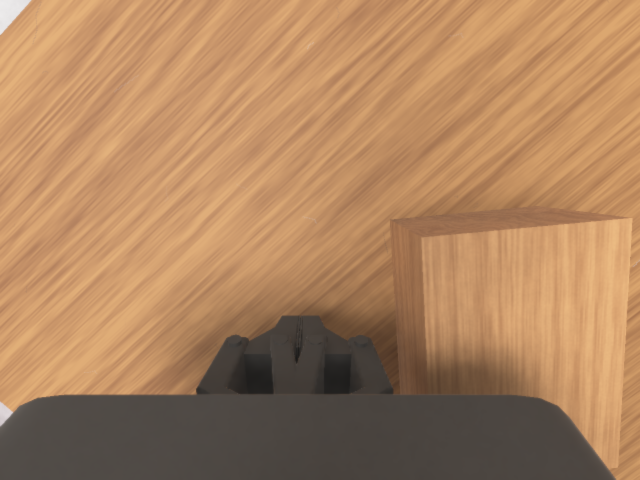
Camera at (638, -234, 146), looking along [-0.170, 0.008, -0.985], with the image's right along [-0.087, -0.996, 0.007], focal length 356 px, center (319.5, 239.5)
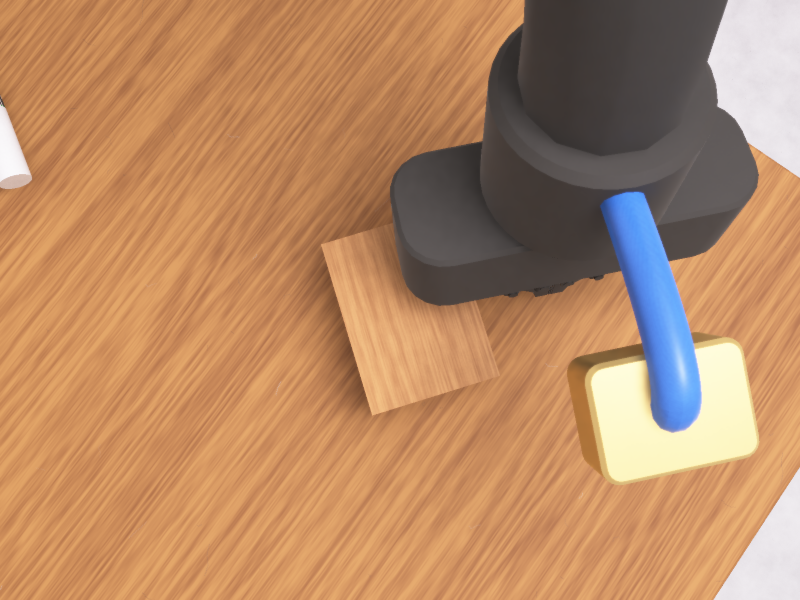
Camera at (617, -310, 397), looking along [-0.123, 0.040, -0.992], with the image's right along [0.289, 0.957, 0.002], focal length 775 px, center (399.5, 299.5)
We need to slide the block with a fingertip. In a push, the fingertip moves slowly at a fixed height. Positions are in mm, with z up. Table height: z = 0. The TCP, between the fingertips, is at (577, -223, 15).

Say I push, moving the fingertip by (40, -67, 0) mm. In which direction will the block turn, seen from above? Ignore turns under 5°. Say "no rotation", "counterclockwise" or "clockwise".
clockwise
